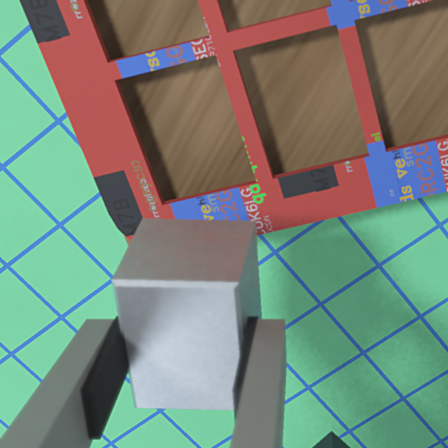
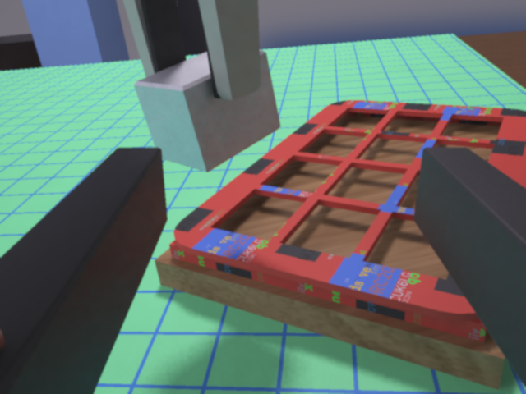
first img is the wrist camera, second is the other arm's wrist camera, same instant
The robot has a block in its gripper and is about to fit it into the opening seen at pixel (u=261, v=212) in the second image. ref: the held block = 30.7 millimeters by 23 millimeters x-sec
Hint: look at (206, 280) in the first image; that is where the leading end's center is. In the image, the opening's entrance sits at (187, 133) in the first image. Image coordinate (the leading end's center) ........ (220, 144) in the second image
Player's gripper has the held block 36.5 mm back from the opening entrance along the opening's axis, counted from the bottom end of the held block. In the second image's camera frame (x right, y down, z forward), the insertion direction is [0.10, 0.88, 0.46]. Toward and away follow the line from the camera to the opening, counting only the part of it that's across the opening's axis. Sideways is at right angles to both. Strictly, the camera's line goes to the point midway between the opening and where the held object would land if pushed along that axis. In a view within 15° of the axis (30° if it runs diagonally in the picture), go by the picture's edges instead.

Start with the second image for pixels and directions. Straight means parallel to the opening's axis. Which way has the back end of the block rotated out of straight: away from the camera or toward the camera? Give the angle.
Toward the camera, 2°
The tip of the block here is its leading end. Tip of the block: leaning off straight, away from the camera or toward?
Away
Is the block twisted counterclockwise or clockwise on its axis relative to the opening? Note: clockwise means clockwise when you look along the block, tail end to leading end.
Clockwise
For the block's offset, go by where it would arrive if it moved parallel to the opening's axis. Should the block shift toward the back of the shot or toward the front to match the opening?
Toward the back
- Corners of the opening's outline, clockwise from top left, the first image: (114, 80), (215, 54), (256, 182), (162, 205)
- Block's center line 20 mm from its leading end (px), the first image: (187, 336)
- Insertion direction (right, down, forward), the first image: [-0.03, -0.46, 0.89]
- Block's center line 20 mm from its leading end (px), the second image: (203, 81)
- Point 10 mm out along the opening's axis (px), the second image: (258, 188)
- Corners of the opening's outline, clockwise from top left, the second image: (209, 227), (254, 188), (308, 197), (268, 240)
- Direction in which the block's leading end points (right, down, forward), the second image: [0.20, 0.85, 0.49]
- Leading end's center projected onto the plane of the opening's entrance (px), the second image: (236, 244)
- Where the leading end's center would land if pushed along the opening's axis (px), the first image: (228, 213)
